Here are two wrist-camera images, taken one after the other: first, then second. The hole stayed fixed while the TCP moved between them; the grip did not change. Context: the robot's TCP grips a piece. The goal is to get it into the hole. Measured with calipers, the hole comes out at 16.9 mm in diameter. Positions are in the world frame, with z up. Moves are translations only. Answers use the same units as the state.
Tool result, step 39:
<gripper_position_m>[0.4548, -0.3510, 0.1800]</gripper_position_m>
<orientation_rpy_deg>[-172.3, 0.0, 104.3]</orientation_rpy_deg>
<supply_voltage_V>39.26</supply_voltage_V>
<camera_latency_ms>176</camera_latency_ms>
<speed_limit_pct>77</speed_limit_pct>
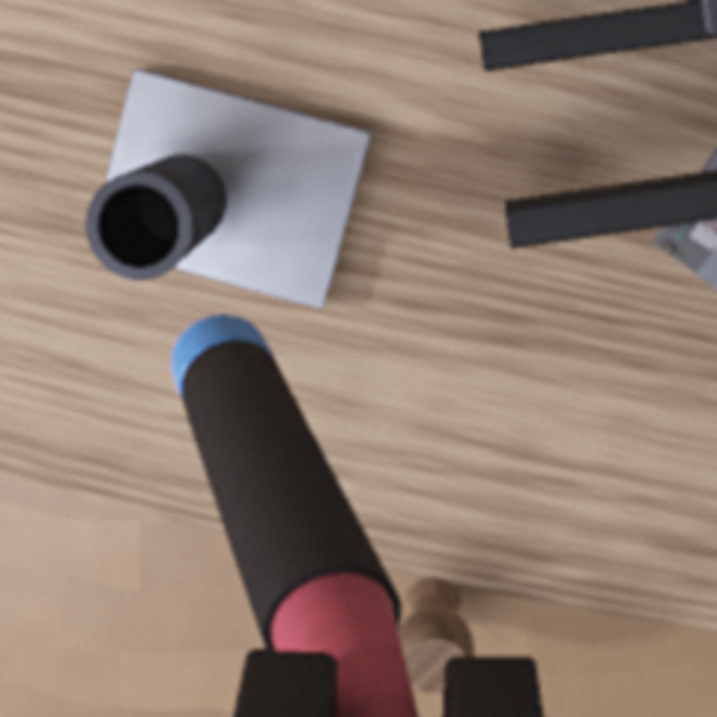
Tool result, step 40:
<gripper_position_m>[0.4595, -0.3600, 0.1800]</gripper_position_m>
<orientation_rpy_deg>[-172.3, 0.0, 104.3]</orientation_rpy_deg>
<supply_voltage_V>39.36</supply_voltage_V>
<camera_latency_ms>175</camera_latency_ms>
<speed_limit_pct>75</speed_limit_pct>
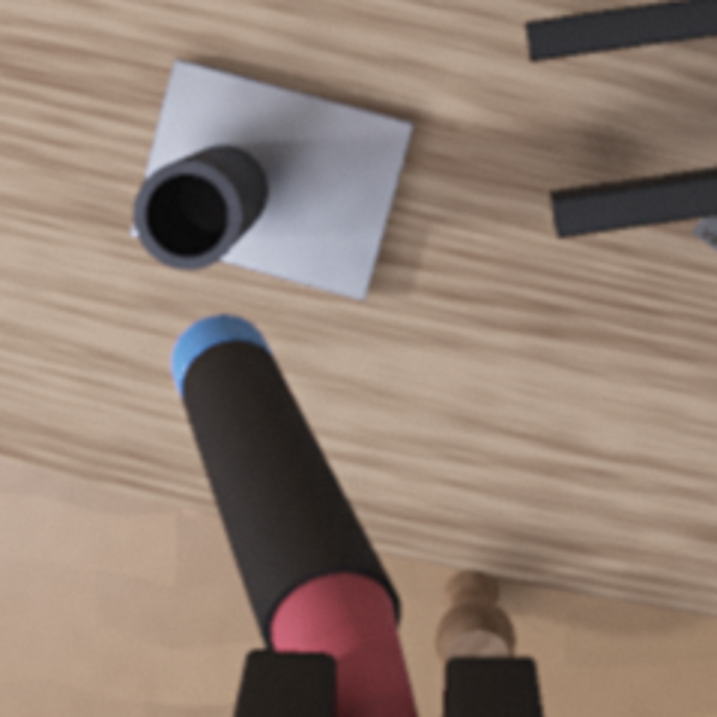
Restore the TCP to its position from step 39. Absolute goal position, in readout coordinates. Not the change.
[0.4548, -0.3510, 0.1800]
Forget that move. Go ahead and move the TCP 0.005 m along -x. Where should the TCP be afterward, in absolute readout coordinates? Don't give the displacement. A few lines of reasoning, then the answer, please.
Now at [0.4595, -0.3600, 0.1800]
Move by [-0.0050, 0.0000, 0.0000]
x: 0.4595 - 0.0050 = 0.4545
y: -0.3600 + 0.0000 = -0.3600
z: 0.1800 + 0.0000 = 0.1800
Answer: [0.4545, -0.3600, 0.1800]
